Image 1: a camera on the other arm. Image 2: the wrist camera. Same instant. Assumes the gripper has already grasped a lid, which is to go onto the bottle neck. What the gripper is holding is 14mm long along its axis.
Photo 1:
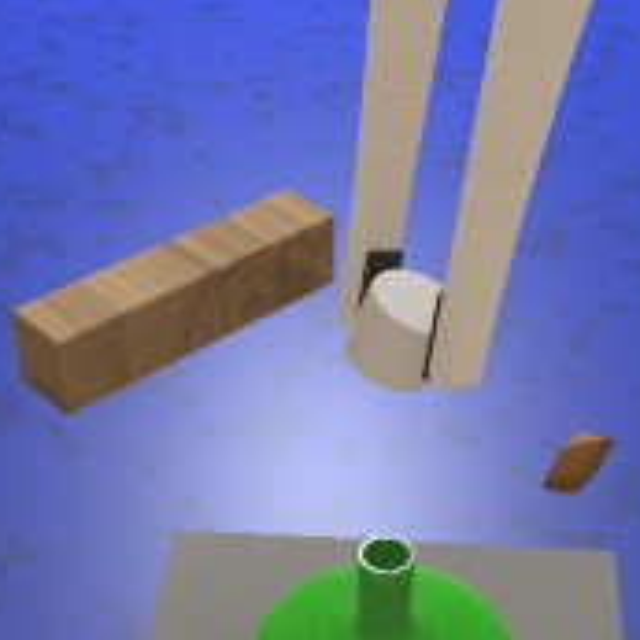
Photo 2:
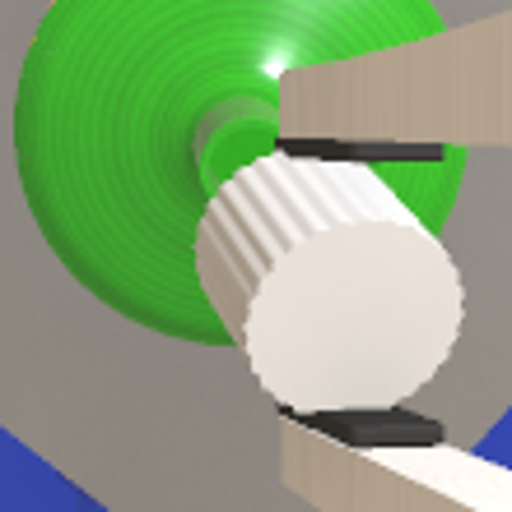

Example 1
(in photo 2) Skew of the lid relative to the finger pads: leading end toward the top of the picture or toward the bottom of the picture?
up
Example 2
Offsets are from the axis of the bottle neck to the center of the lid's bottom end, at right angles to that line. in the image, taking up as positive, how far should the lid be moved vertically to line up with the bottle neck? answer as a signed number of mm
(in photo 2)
-2 mm
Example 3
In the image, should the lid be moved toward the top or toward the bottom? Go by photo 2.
Bottom
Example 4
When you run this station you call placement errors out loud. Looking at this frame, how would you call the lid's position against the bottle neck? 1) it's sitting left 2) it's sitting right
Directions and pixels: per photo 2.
2
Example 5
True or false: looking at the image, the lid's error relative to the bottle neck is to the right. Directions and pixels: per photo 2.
True
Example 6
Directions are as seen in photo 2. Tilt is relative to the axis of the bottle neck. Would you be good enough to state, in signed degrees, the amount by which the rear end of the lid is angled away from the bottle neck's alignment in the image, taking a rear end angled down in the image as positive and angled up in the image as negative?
+14°
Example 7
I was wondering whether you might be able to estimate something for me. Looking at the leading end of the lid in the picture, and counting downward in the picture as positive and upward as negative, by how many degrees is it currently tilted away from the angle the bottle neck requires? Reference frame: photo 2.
-14°
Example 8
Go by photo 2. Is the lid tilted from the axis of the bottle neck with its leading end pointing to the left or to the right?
left
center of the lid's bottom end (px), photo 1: [388, 359]
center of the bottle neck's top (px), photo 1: [386, 554]
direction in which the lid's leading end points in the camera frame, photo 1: [-0.37, 0.72, 0.59]
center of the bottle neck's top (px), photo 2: [252, 170]
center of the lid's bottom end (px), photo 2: [295, 240]
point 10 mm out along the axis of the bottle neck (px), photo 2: [257, 186]
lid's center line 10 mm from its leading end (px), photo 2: [335, 295]
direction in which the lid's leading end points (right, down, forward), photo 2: [-0.14, -0.36, 0.92]
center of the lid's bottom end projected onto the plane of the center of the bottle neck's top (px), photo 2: [260, 151]
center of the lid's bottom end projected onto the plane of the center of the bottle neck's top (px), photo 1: [383, 546]
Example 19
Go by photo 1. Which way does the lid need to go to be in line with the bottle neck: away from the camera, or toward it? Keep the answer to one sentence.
It needs to go toward the camera.
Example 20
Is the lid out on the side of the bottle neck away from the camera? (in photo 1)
Yes
